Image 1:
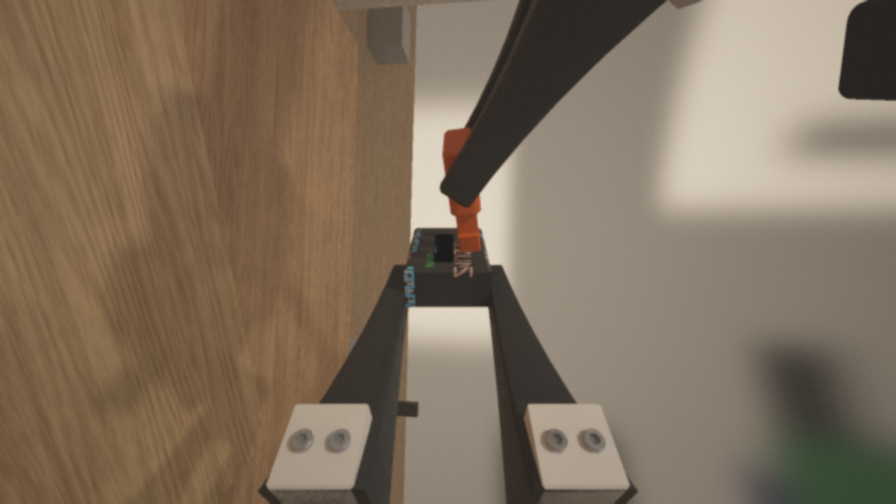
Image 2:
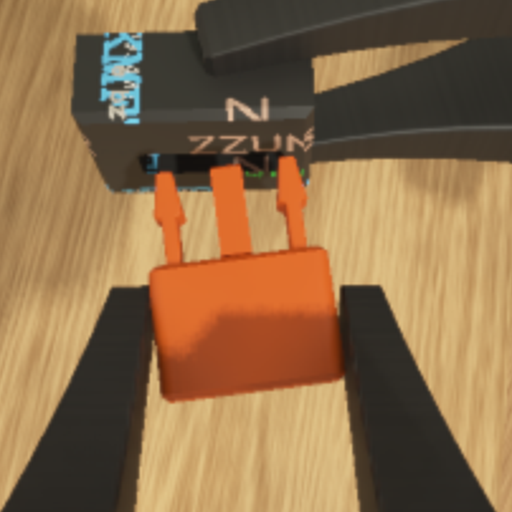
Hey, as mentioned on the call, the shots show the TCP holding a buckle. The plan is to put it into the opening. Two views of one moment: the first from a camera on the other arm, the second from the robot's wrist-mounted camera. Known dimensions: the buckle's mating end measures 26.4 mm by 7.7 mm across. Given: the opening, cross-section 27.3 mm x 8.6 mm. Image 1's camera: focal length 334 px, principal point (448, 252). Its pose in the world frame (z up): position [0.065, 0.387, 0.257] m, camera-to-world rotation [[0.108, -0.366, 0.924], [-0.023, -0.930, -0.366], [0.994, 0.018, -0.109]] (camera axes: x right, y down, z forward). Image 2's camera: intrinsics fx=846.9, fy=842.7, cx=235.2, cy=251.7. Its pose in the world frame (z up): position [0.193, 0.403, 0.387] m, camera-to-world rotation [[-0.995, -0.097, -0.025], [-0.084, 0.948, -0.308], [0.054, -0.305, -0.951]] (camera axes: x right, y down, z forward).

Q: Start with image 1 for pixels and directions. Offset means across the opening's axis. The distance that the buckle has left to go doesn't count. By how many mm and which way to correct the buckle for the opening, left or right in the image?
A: 10.2 mm left
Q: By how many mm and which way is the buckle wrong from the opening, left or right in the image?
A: 10.2 mm right
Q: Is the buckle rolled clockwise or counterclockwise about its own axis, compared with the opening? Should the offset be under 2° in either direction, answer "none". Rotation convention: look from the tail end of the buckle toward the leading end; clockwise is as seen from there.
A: none
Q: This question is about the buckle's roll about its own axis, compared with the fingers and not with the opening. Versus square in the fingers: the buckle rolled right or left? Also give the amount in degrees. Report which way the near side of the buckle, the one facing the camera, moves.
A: Right, 0.7°
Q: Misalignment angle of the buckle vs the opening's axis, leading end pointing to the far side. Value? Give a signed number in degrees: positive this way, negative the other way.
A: 7.0
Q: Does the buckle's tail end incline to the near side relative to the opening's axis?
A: Yes
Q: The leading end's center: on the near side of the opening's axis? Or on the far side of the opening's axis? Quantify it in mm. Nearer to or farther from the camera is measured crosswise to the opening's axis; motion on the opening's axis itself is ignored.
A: Near side, 3.0 mm
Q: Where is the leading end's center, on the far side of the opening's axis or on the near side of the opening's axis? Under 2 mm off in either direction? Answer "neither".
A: Near side
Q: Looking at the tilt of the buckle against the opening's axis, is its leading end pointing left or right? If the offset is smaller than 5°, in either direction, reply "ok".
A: Right
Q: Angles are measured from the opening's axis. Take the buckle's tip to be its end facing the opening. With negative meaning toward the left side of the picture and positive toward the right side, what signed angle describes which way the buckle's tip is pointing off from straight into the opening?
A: +7.3°
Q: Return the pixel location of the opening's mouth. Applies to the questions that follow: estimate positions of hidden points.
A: (444, 247)
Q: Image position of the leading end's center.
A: (469, 235)
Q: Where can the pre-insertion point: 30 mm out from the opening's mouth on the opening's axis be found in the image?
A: (443, 175)
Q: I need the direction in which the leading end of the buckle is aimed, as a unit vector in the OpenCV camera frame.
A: [0.13, 0.83, 0.54]
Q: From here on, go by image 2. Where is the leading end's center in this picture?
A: (225, 171)
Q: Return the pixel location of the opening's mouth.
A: (212, 163)
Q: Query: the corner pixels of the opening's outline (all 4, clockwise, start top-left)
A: (136, 154), (284, 151), (284, 171), (143, 174)
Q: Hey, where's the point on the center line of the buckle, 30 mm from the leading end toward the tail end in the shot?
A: (247, 341)
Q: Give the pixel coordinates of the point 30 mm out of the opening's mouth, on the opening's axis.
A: (210, 316)
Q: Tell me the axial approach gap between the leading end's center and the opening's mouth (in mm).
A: 6.7 mm
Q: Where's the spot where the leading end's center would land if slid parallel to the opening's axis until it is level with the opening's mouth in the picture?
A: (226, 137)
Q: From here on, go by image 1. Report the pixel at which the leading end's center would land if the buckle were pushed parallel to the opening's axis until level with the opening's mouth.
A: (468, 250)
